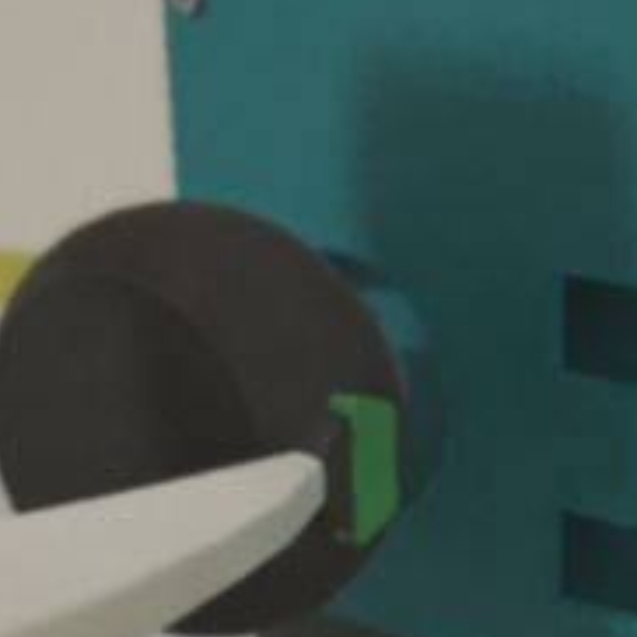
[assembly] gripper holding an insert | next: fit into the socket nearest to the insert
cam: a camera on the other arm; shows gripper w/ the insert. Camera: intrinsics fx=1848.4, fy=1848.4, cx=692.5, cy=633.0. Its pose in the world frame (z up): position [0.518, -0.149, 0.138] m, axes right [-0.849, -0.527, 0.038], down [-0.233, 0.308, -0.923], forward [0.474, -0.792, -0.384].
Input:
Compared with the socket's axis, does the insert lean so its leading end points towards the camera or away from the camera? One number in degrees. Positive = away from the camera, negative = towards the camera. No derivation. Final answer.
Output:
8
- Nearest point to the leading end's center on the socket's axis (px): [291, 404]
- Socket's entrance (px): [339, 390]

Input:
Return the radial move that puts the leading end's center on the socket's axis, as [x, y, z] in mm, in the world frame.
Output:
[2.8, -0.1, -2.8]

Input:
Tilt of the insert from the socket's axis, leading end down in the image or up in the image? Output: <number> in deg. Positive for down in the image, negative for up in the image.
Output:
-3

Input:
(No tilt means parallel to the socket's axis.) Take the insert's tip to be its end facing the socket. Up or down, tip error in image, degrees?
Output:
Up 3°
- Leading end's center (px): [308, 384]
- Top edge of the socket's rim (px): [299, 260]
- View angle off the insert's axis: 39°

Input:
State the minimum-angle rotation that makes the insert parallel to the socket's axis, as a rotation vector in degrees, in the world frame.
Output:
[0, 0, -9]
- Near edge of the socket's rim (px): [433, 365]
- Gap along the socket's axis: 7.7 mm

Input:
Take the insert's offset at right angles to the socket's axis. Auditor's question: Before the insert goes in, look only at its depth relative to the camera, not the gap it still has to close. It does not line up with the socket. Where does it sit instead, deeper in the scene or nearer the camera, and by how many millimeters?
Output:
Nearer the camera, 3.6 mm

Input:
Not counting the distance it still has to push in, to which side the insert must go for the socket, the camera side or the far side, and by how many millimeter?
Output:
To the far side, 3.6 mm.
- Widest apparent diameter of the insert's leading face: 241 px
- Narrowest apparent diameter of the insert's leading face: 184 px
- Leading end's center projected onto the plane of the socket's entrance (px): [356, 371]

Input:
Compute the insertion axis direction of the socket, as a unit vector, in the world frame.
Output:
[-0.03, -1.00, 0.00]

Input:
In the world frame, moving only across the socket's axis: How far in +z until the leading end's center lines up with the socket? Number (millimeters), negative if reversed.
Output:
-2.8
